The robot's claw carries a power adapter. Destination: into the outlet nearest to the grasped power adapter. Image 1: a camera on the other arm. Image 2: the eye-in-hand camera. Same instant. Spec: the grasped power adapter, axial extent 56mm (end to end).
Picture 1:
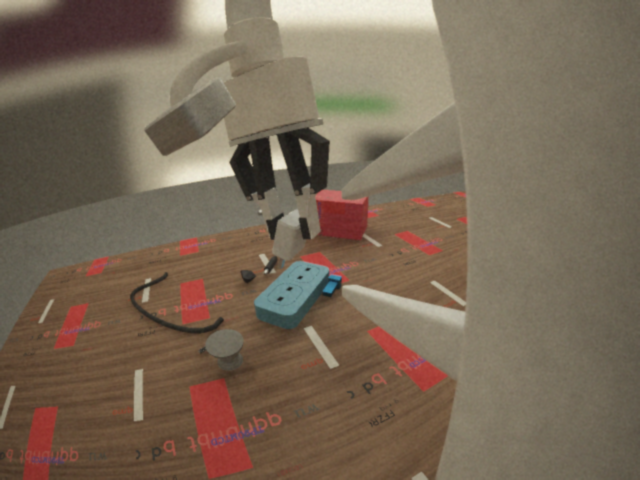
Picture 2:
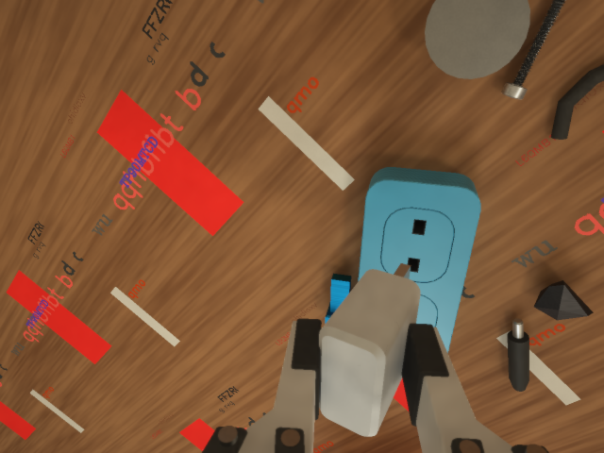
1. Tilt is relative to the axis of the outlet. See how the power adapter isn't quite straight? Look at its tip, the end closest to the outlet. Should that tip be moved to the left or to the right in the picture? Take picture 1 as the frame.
Right

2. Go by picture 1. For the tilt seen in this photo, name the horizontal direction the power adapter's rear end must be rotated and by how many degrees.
Left, 14°

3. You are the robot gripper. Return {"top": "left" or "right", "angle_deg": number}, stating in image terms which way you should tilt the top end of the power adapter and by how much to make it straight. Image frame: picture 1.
{"top": "left", "angle_deg": 14}

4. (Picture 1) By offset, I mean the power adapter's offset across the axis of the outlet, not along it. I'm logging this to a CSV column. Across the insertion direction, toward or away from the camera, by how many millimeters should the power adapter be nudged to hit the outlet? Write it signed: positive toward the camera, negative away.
-4

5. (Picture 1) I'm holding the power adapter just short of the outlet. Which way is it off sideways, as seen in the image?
Right.

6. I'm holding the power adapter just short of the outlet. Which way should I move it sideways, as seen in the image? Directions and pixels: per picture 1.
Left.

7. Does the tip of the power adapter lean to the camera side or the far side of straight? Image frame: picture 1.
It leans to the far side, by 8°.

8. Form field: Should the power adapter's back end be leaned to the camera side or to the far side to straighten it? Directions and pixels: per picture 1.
The back end should be leaned 8° to the far side.

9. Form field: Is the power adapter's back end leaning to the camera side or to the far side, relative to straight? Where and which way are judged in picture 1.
The back end leans 8° to the camera side.
